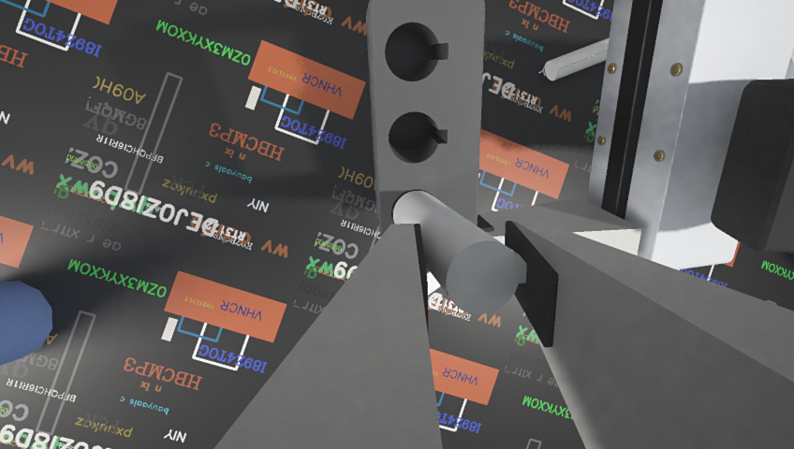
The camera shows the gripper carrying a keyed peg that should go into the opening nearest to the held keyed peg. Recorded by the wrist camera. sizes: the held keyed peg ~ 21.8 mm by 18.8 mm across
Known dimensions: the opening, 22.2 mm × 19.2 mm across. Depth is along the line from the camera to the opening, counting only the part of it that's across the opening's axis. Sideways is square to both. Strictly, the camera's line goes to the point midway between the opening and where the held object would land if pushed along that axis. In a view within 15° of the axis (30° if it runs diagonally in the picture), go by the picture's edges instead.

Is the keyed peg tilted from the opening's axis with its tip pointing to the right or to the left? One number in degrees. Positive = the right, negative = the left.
-8

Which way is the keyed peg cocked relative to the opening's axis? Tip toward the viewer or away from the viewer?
Away
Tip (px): (416, 214)
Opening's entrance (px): (415, 212)
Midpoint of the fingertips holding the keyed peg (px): (462, 249)
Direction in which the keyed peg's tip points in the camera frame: [-0.19, -0.25, 0.95]
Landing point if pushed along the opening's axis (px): (415, 212)
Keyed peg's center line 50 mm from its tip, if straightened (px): (438, 273)
